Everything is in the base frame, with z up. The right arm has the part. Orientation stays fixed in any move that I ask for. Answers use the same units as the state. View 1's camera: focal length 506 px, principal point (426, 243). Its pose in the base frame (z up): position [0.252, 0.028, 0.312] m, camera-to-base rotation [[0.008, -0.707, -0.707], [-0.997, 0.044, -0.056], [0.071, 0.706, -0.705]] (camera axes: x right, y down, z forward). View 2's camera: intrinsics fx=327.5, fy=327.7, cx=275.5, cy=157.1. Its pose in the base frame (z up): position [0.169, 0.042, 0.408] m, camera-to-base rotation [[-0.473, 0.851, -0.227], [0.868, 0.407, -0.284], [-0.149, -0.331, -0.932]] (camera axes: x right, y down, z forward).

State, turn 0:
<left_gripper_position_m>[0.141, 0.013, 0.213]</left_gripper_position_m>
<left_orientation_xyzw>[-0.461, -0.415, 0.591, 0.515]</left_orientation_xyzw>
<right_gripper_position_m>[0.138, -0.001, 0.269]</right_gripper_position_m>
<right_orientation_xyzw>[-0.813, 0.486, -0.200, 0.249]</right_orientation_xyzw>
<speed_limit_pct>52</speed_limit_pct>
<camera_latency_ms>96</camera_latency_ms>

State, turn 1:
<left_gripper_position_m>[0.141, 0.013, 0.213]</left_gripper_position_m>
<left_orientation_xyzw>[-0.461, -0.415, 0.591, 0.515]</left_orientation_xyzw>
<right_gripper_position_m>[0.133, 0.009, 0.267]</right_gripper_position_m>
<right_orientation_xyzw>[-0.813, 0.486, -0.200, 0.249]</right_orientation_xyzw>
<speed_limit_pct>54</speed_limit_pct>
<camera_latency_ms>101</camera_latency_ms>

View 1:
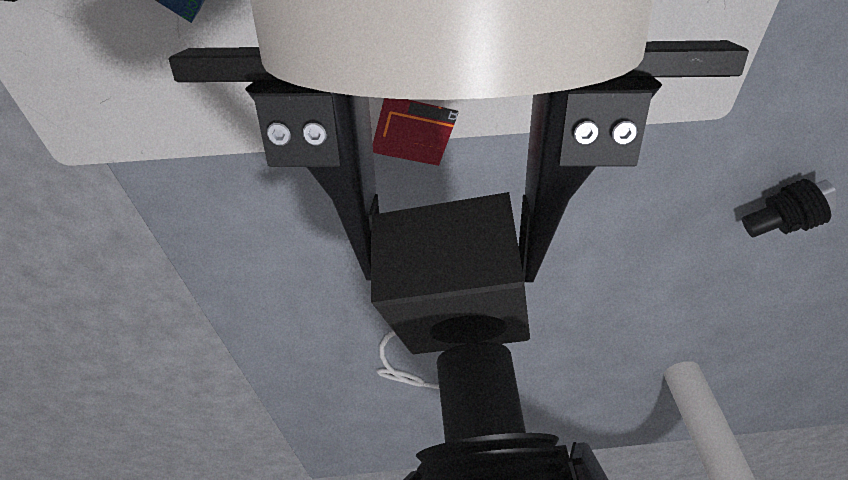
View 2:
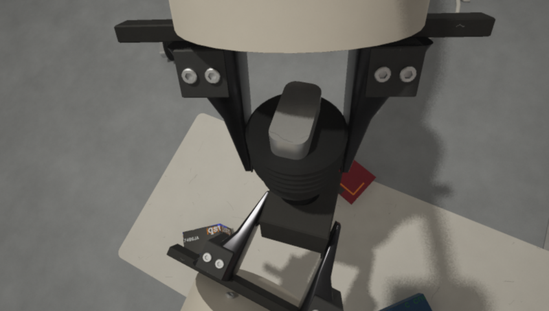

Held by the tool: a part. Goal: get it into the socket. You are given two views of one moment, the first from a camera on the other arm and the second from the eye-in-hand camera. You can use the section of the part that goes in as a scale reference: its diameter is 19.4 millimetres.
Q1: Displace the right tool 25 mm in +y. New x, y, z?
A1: [0.133, 0.034, 0.267]
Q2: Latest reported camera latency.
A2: 101 ms
